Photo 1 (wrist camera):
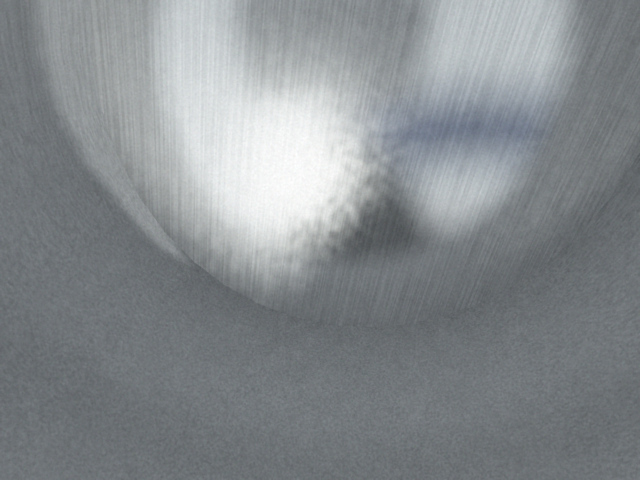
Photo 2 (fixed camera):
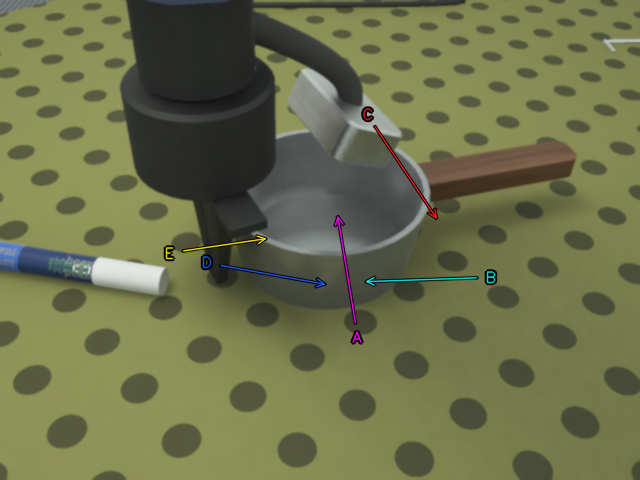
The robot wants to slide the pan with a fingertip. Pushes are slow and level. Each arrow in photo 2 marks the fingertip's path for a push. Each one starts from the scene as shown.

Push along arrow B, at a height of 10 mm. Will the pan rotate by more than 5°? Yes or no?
Yes

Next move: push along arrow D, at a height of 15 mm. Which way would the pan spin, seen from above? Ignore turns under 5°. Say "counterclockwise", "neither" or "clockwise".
counterclockwise
